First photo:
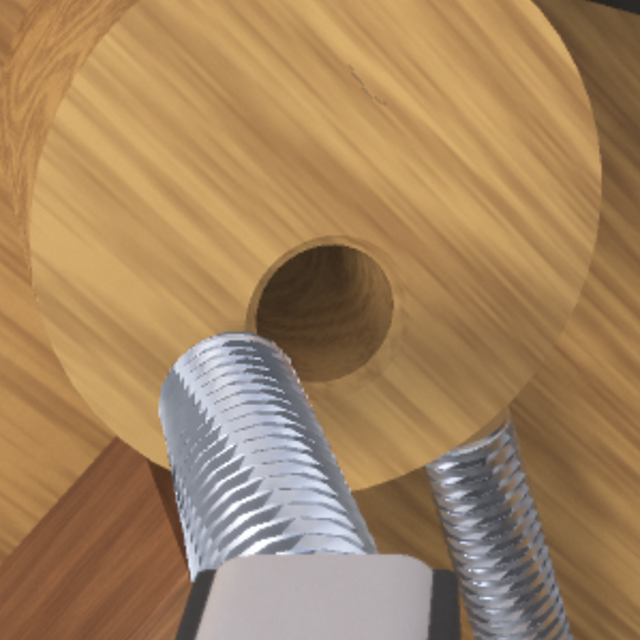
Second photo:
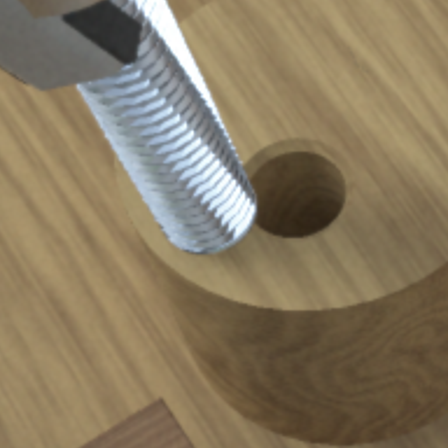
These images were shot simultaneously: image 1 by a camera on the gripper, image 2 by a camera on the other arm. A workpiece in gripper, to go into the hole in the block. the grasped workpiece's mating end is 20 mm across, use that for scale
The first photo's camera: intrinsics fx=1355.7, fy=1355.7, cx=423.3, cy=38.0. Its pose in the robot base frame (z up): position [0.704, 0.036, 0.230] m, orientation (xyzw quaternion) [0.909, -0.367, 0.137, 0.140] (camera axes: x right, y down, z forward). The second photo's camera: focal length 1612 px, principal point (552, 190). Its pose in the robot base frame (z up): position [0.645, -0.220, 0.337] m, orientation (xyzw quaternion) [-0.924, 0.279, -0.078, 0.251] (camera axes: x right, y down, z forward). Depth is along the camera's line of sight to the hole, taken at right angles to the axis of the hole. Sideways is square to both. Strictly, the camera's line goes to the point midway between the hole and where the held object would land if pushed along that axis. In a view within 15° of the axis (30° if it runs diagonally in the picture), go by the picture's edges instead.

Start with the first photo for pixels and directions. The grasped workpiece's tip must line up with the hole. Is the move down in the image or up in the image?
up
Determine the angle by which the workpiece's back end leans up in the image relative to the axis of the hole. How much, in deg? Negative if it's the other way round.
0
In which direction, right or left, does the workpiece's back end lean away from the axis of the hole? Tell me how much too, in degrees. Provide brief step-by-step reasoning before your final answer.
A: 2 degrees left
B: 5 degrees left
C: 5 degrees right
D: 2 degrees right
Tip at (229, 396)
30 mm back along its center line: (262, 500)
If it were straight, that would be at (284, 495)
The difference has a component of 21.9 px left
At about 8.3 px/mm, that's 21.9 / 8.3 = 2.6 mm
Its back end leans asin(2.6 / 30) = 5° that way, so its tip points right
=> B
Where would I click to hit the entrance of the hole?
(329, 318)
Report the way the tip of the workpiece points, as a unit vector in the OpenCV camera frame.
[-0.27, -0.16, 0.95]
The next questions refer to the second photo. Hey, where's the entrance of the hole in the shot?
(294, 189)
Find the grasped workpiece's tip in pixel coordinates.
(211, 215)
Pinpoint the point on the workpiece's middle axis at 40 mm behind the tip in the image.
(152, 104)
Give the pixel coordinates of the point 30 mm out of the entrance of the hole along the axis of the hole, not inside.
(273, 108)
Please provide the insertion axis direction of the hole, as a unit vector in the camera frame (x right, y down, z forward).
[0.00, 0.51, 0.86]
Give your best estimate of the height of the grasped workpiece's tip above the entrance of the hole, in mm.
0.9 mm
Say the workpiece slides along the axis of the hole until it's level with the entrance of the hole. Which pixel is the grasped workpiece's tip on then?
(211, 217)
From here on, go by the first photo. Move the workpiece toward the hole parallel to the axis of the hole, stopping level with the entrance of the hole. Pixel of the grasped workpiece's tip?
(227, 393)
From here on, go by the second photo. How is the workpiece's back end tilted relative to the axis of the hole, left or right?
left
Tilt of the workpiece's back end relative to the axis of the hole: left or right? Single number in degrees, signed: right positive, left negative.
-5
